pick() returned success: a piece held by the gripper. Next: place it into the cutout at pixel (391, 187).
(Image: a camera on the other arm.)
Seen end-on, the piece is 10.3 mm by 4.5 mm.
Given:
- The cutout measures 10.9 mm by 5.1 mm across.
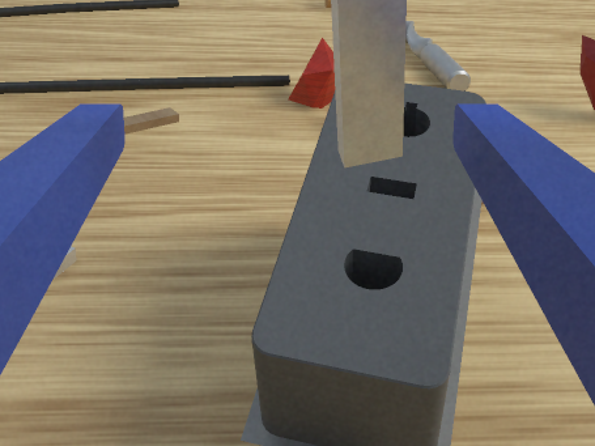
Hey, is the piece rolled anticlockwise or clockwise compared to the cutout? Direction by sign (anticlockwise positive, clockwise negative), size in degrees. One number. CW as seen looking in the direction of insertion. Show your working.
Across its leading end, its midline runs from (341, 159) to (398, 147)
Matched to the cutout, that would run from (341, 149) to (399, 157)
So it's rolled about 26° anticlockwise
Answer: +26
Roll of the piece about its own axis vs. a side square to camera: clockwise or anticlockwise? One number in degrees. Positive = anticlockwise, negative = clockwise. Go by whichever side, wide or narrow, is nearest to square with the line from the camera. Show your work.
Across its leading end, its midline runs from (341, 159) to (398, 147)
Square to the camera, that would run from (340, 153) to (400, 153)
So it's rolled about 15° anticlockwise
Answer: +15
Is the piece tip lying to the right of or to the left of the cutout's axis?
Left
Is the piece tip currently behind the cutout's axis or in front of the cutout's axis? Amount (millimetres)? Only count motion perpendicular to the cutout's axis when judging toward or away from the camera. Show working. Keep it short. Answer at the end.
Leading end at (370, 153), cutout at (391, 187)
Gap along the axis ≈ 39.9 mm
Pushed straight in, it lands at (364, 292)
Its miss has a component of 105.8 px toward the viewer
Scale that way ≈ 3.52 px/mm
Offset = 105.8 / 3.52 = 30.1 mm
Answer: 30.1 mm in front
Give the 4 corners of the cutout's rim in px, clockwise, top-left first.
(370, 176), (417, 183), (413, 199), (366, 191)
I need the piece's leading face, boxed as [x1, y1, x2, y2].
[338, 139, 402, 167]
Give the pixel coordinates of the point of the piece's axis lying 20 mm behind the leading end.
(369, 62)
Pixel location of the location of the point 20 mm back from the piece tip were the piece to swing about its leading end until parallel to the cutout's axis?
(373, 62)
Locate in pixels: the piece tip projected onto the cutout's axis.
(400, 49)
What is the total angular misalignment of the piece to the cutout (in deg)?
2
